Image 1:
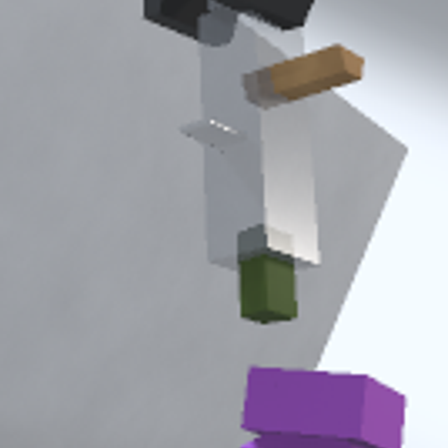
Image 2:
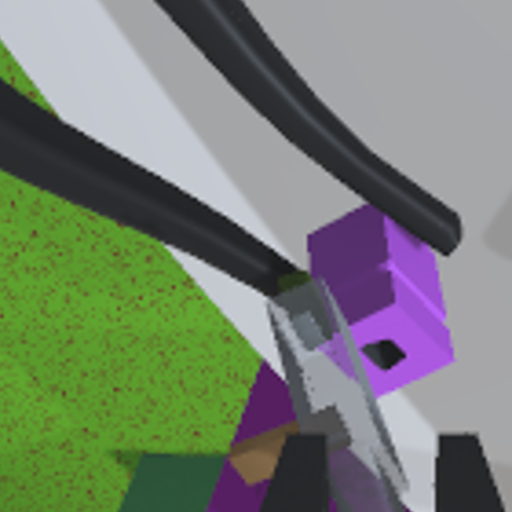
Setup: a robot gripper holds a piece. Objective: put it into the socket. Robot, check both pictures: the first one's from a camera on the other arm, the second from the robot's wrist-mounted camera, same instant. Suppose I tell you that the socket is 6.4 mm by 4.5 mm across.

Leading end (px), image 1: x=267, y=317
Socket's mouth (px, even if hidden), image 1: x=329, y=381
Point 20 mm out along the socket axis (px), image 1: x=349, y=200
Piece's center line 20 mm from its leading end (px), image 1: x=256, y=124
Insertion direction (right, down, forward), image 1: [-0.12, 0.92, -0.36]
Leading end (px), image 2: x=299, y=287
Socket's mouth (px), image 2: x=384, y=353
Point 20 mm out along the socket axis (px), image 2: x=399, y=473
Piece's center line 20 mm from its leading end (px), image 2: x=335, y=400
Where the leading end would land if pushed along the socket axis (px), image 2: x=298, y=270
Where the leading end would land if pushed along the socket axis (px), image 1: x=263, y=349
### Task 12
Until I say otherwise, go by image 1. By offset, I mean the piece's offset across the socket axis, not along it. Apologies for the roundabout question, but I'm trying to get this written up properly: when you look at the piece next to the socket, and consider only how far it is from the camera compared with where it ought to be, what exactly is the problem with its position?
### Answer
It's too close to the camera
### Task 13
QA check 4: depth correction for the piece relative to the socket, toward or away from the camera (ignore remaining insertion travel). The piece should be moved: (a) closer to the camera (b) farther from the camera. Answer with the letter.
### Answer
b
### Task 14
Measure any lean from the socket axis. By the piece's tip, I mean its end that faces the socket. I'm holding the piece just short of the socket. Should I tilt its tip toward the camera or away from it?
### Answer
Away from the camera.
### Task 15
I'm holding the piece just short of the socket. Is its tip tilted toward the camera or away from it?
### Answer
Toward the camera.
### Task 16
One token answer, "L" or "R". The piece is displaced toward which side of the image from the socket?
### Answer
L
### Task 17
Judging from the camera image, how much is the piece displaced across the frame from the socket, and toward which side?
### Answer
7.1 mm toward the left
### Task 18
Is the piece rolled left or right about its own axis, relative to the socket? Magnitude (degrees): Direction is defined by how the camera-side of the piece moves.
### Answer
14 degrees left
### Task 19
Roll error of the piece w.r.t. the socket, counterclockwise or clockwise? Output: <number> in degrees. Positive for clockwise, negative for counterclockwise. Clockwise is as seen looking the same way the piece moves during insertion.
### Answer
14
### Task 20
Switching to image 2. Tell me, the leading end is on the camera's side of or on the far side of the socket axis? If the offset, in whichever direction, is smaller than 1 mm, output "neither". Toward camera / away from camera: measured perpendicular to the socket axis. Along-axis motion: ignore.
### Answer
Camera's side
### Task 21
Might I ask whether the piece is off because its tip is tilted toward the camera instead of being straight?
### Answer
No
